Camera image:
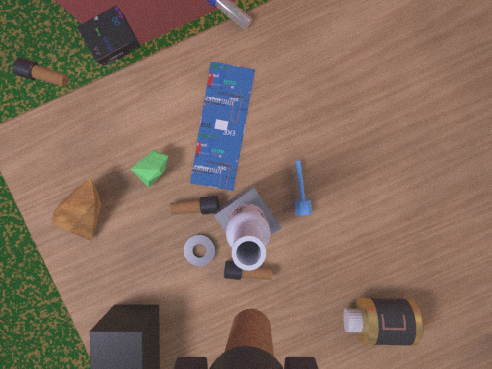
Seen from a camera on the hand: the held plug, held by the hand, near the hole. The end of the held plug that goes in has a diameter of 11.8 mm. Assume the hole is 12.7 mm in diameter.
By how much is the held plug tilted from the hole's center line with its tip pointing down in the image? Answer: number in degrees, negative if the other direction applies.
2
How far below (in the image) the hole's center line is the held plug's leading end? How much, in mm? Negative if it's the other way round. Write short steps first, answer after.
Tip at (251, 328), hole at (248, 253)
Gap along the axis ≈ 85.1 mm
Pushed straight in, it lands at (248, 252)
Its miss has a component of 0.2 px up in the image
Scale that way ≈ 1.95 px/mm
Offset = 0.2 / 1.95 = 0.1 mm
Answer: -0.1
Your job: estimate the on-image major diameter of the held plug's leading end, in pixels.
39
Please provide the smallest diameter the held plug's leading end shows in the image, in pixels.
38
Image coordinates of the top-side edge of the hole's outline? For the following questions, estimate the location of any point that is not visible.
(248, 240)
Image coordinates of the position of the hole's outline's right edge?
(261, 253)
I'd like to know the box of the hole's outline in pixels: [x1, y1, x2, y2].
[236, 240, 261, 265]
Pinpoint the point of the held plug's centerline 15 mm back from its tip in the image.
(249, 354)
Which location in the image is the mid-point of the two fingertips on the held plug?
(245, 368)
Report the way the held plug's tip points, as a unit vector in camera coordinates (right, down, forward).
[0.04, -0.01, 1.00]
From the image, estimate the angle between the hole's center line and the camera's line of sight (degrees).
14
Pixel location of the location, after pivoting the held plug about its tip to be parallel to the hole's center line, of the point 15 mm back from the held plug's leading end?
(252, 356)
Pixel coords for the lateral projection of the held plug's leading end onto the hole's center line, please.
(251, 328)
